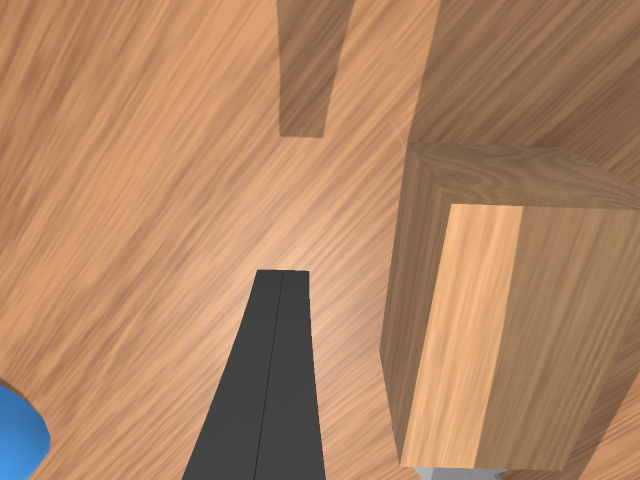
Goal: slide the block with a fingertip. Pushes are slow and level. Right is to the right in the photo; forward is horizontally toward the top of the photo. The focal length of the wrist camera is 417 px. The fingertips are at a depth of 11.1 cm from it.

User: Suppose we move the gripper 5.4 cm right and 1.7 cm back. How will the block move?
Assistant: It slides along with almost no turn.

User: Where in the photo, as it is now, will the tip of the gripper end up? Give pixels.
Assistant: (475, 327)

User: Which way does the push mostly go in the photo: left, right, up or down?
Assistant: right
